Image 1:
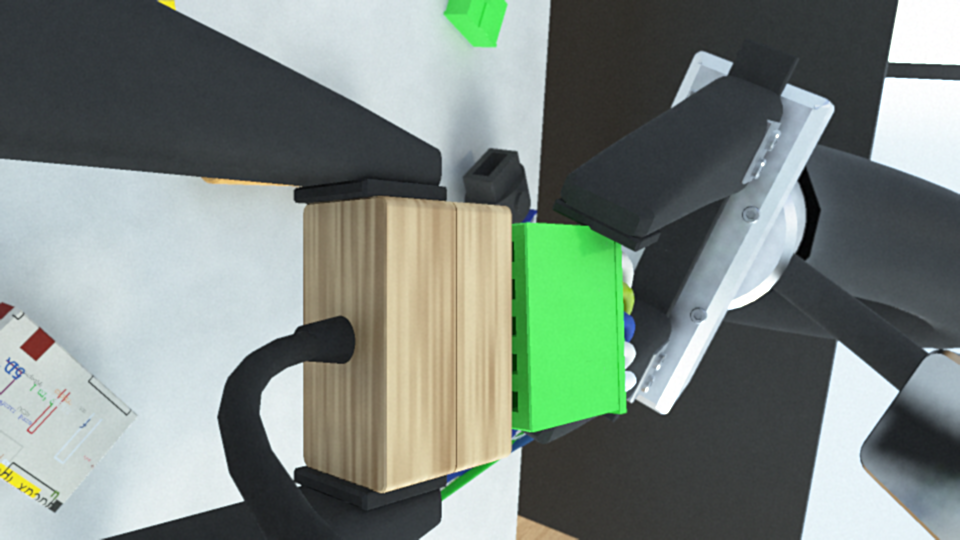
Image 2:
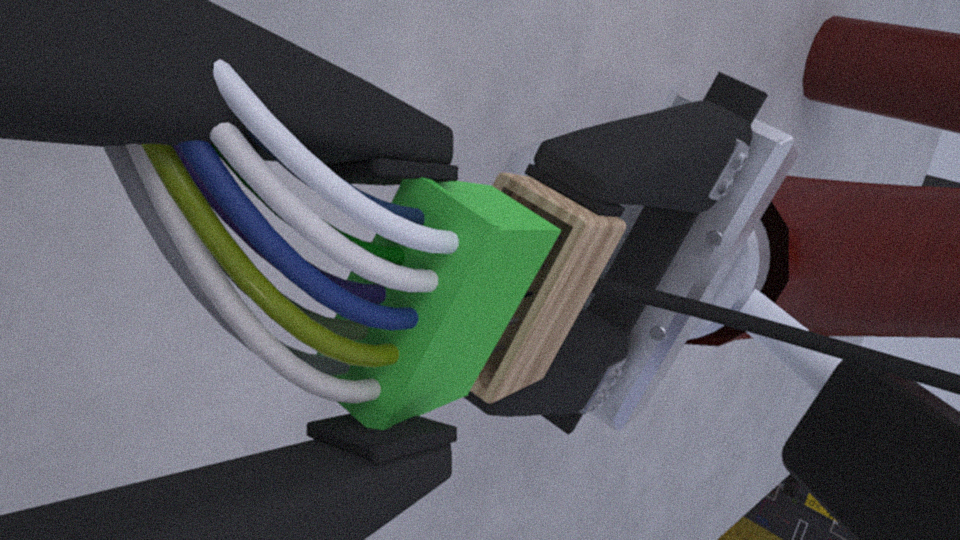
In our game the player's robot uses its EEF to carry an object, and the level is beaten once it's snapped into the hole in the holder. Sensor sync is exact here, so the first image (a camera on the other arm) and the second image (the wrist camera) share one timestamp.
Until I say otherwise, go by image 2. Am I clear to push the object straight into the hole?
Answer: Yes. It's lined up and straight, so slide it straight in.
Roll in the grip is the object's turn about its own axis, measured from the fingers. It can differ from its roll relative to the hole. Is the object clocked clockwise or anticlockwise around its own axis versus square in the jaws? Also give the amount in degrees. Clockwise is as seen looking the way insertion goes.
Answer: Clockwise, 31°
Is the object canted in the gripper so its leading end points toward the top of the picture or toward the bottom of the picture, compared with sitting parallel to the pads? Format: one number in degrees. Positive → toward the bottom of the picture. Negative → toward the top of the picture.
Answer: 0
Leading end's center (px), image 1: [494, 325]
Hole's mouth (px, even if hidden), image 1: [468, 328]
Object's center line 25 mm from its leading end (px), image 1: [585, 317]
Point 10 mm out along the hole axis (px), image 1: [510, 324]
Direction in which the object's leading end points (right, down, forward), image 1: [-0.69, 0.00, -0.72]
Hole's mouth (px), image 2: [495, 289]
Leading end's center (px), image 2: [479, 291]
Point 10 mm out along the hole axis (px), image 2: [468, 293]
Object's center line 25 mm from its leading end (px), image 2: [399, 304]
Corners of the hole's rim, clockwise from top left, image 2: [503, 186], [573, 227], [486, 390], [424, 345]
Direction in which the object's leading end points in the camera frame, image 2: [0.44, -0.04, 0.90]
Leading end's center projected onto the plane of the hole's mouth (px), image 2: [495, 289]
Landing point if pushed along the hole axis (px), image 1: [468, 328]
